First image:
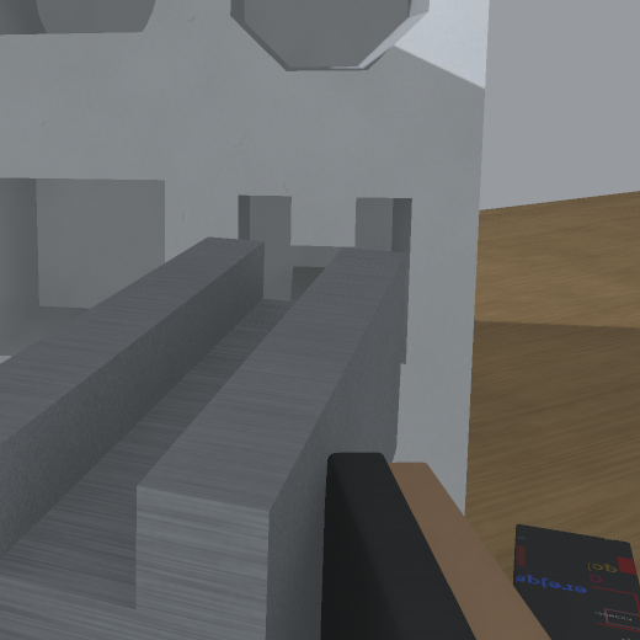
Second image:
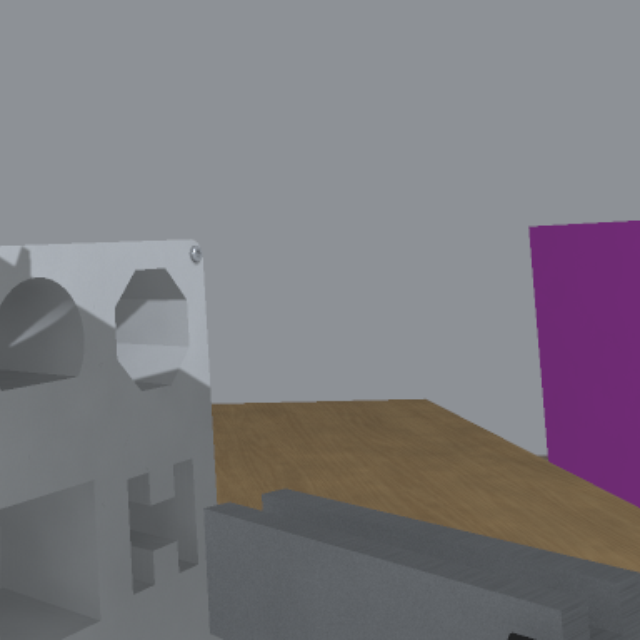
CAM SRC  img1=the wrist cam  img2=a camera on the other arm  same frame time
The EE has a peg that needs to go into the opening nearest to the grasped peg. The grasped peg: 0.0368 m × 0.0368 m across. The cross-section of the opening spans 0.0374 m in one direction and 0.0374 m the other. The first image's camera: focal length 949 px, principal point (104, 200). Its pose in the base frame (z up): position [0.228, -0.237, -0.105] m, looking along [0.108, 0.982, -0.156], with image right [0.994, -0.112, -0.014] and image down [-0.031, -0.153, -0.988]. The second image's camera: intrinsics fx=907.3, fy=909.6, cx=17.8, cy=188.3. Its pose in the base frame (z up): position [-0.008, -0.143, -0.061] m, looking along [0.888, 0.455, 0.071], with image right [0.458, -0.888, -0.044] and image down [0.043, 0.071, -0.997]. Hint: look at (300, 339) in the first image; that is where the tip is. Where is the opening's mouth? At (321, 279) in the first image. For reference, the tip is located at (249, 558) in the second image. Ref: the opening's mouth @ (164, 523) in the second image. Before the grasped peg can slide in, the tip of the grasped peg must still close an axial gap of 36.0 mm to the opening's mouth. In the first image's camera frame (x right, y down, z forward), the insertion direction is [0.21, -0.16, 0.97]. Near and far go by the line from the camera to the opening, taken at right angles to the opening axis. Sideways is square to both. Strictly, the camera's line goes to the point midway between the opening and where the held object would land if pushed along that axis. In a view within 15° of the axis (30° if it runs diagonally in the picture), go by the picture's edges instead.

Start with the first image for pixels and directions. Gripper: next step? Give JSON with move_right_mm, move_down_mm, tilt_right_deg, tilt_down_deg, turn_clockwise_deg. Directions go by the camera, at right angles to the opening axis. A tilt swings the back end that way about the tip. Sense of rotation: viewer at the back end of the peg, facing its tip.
{"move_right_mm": 4.3, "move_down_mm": -3.3, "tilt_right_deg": 11, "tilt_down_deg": 0, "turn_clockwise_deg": -1}

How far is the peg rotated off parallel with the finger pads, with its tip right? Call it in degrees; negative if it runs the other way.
23

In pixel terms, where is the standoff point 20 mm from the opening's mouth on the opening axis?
(323, 302)

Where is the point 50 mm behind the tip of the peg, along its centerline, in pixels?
(227, 438)

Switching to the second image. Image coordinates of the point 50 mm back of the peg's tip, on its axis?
(390, 604)

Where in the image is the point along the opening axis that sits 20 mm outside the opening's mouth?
(213, 534)

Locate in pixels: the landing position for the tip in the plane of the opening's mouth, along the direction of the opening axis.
(157, 536)

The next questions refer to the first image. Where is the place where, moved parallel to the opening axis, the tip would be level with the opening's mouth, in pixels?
(301, 292)

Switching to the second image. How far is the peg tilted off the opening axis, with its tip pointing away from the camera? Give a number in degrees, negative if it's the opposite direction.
10
